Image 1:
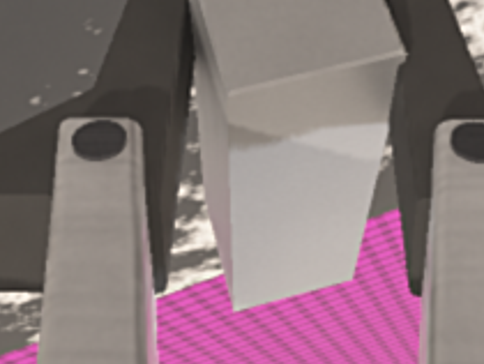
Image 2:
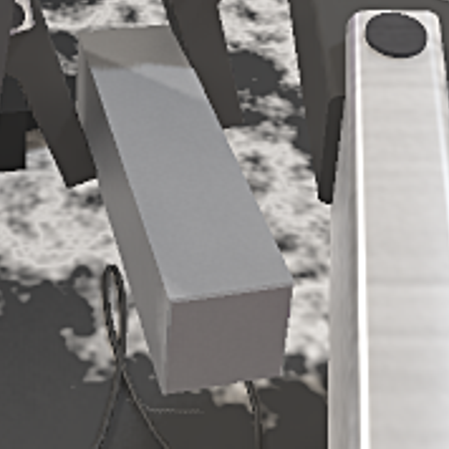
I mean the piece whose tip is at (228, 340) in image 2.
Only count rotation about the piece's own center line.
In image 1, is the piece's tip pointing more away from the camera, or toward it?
Away
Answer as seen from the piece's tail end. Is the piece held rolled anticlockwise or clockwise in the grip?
Anticlockwise
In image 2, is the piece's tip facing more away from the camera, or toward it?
Toward
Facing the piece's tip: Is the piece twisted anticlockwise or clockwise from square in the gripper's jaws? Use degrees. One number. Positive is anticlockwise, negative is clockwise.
-16
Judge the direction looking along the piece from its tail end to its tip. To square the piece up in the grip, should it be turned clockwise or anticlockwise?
Clockwise
